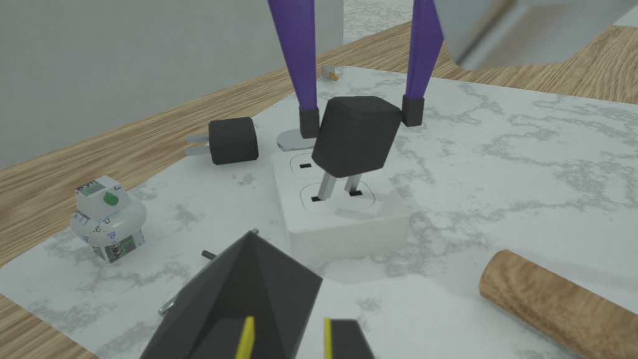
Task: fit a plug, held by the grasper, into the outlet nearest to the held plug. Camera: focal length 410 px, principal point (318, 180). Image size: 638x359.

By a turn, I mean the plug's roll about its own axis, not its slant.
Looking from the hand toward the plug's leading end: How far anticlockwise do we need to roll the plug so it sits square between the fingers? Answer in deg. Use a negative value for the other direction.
-31.3
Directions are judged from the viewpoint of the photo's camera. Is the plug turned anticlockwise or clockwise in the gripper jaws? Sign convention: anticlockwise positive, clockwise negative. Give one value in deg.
31.3
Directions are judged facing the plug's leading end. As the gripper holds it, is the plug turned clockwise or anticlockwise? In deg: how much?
31.3° clockwise
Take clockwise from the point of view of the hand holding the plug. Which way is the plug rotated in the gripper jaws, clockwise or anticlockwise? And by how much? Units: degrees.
31.3° anticlockwise
